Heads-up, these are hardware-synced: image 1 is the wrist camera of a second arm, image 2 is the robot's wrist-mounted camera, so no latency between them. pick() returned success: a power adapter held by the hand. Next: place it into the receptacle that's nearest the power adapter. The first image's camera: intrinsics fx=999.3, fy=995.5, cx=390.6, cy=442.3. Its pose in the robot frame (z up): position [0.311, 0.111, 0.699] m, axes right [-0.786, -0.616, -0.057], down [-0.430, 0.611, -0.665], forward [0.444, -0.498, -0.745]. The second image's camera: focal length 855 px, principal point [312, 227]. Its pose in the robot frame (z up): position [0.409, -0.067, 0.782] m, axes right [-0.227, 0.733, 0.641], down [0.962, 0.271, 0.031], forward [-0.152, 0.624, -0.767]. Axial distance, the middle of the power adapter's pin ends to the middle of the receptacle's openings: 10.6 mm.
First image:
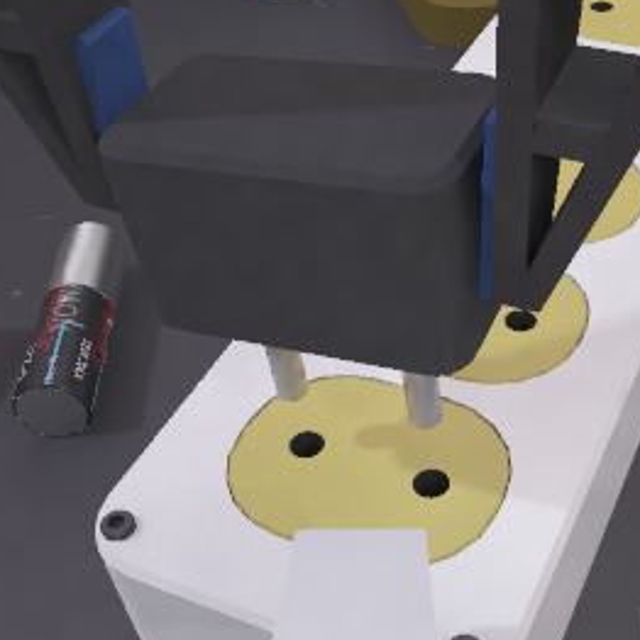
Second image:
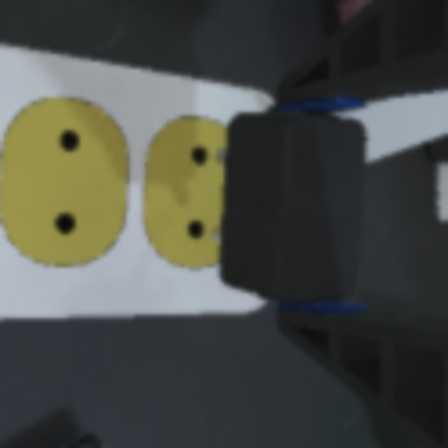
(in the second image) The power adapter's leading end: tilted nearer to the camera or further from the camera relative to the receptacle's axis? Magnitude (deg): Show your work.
Leading end at [219, 195]
30 mm back along its center line: [292, 205]
If it were straight, that would be at [295, 195]
The difference has a component of 2.3 px nearer to the camera
At about 3.55 px/mm, that's 2.3 / 3.55 = 0.6 mm
Its rear end leans asin(0.6 / 30) = 1° that way, so its leading end points further from the camera
So: further, 1°
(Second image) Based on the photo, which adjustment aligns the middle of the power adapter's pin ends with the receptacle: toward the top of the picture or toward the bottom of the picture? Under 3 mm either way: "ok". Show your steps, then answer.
Leading end at [219, 195], receptacle at [198, 192]
Gap along the axis ≈ 10.6 mm
Pushed straight in, it lands at [195, 195]
Its miss has a component of 2.7 px toward the bottom of the picture
Scale that way ≈ 3.9 px/mm
Offset = 2.7 / 3.9 = 0.7 mm
So: ok
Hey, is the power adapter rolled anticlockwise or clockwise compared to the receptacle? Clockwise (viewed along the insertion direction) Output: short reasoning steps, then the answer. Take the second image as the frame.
Across its leading end, its midline runs from [216, 241] to [221, 148]
Matched to the receptacle, that would run from [214, 241] to [223, 148]
So it's rolled about 2° anticlockwise
So: anticlockwise
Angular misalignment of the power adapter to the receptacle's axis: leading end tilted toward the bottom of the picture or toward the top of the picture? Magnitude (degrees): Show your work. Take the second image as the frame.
Leading end at [219, 195]
30 mm back along its center line: [292, 205]
If it were straight, that would be at [295, 195]
The difference has a component of 10.2 px toward the bottom of the picture
At about 4.55 px/mm, that's 10.2 / 4.55 = 2.2 mm
Its rear end leans asin(2.2 / 30) = 4° that way, so its leading end points toward the top of the picture
So: up, 4°
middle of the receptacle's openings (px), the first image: [367, 463]
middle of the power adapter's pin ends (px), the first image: [358, 405]
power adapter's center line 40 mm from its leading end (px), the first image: [302, 123]
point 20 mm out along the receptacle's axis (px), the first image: [355, 358]
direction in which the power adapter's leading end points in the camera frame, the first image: [0.12, 0.70, 0.71]
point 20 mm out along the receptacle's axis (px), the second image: [243, 192]
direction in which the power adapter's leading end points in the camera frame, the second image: [-0.62, -0.11, 0.78]
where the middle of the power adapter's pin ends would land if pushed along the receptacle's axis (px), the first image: [364, 459]
